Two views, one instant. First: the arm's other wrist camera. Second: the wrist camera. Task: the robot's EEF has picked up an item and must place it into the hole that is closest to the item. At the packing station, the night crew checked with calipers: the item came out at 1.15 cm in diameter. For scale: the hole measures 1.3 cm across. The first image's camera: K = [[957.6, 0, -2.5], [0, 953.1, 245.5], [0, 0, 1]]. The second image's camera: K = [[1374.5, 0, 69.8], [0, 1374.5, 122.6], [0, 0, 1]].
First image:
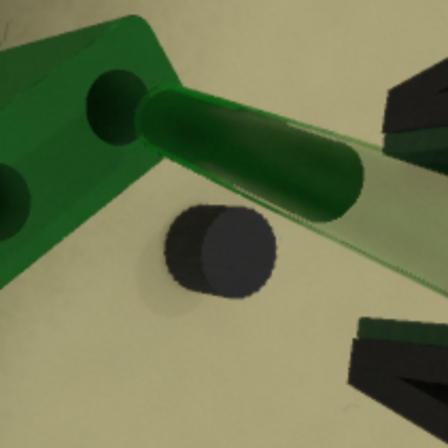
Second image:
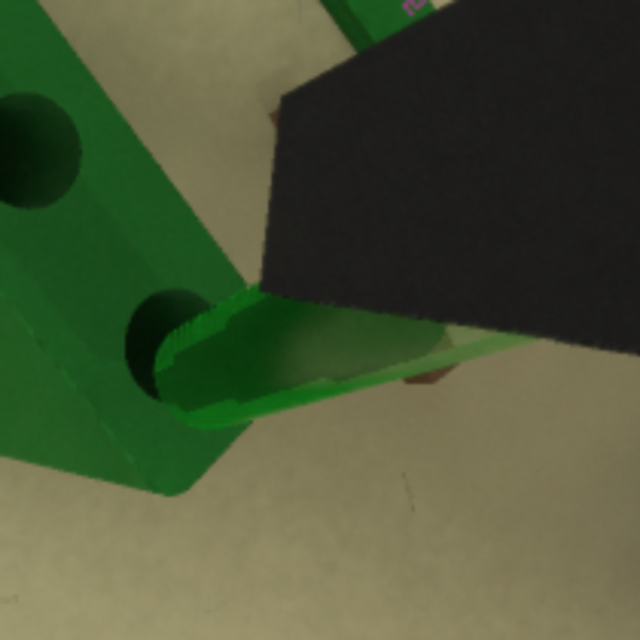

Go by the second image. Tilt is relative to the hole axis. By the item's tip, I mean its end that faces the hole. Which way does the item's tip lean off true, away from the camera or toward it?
Away

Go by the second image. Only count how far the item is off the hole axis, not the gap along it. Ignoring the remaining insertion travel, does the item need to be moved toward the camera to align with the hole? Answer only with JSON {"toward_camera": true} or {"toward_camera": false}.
{"toward_camera": false}

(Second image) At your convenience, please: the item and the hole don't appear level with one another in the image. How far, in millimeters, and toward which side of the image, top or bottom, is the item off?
Toward the bottom, 3.0 mm

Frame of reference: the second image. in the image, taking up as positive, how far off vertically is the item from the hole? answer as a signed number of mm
-3.0 mm

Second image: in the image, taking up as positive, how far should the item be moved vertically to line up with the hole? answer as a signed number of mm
+3.0 mm

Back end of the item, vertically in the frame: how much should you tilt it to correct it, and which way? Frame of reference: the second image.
8°, down

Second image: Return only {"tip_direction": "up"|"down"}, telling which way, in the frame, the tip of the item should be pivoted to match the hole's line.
{"tip_direction": "up"}
